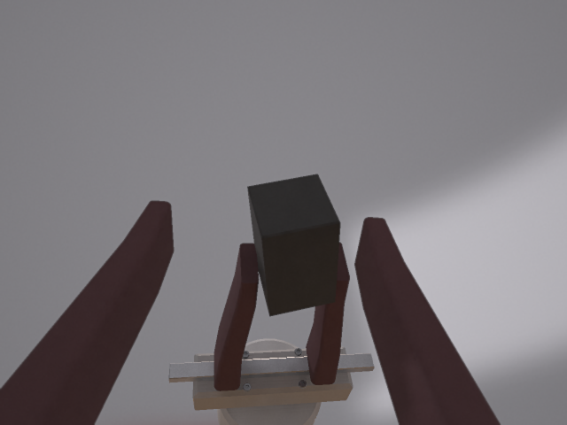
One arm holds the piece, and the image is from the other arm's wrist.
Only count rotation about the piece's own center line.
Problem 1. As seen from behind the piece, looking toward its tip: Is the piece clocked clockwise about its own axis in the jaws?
yes
